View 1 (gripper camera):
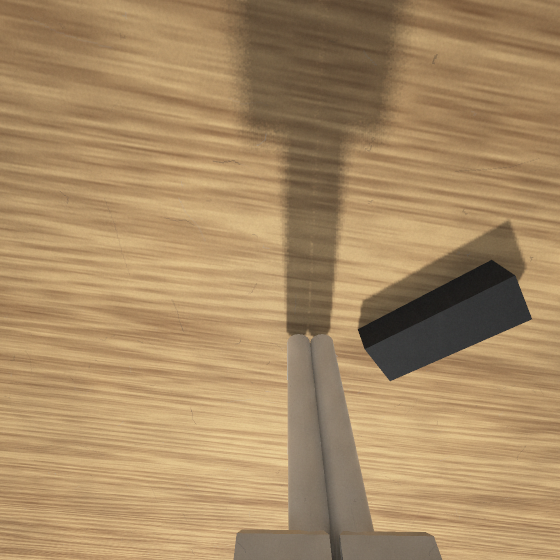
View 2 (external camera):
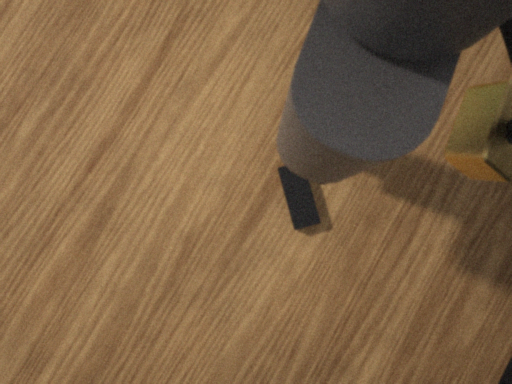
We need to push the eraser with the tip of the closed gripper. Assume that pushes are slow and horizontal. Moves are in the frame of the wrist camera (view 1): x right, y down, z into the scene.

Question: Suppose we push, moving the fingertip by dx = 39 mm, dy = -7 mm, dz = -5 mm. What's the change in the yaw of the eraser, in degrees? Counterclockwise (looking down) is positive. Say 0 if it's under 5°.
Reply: 0

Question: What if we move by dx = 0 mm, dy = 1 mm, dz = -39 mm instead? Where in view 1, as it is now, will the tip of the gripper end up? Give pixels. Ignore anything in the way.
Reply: (323, 390)
